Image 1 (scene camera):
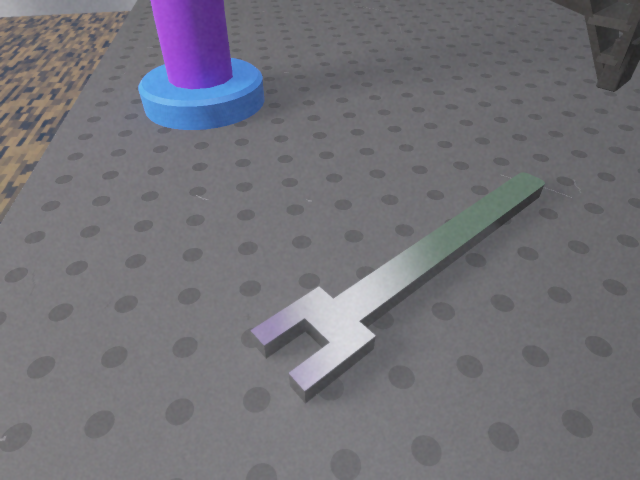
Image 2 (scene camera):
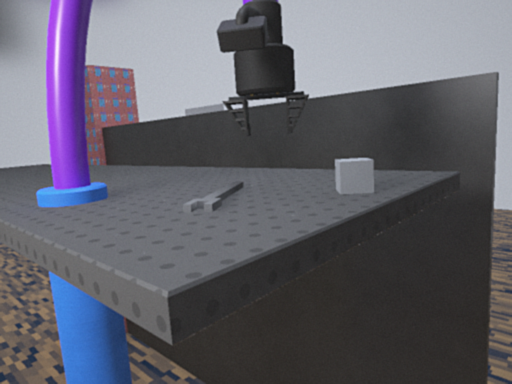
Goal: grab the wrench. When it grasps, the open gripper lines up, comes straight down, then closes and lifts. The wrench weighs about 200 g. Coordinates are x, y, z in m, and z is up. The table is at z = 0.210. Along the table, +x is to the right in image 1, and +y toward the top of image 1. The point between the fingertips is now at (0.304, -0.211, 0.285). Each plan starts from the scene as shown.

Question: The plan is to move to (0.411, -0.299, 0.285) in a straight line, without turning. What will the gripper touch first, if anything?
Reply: Nothing

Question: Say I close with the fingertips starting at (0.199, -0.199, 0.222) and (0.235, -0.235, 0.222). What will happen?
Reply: The fingers miss it, and close on air.

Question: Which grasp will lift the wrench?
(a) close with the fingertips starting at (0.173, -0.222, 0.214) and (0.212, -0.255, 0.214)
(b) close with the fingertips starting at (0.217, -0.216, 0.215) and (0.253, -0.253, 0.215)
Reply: (a)

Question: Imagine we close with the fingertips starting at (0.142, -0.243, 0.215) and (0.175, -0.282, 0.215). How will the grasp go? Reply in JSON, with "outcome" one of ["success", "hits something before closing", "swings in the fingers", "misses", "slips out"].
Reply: {"outcome": "success"}

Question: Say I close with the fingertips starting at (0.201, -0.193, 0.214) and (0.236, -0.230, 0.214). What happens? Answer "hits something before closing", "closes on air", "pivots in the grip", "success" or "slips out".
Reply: success

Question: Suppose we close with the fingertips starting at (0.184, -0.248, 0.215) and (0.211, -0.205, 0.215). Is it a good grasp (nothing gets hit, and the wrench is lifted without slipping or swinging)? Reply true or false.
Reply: false

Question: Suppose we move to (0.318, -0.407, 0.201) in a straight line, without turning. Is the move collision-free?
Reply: No

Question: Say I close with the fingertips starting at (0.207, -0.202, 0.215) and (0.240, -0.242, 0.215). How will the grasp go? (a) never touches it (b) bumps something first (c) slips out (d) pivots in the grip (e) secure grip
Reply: e

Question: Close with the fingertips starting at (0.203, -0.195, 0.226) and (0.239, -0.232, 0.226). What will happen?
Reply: The fingers miss it, and close on air.

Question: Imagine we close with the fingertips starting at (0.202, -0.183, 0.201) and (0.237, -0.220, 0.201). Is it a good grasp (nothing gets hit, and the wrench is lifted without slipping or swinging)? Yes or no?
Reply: No
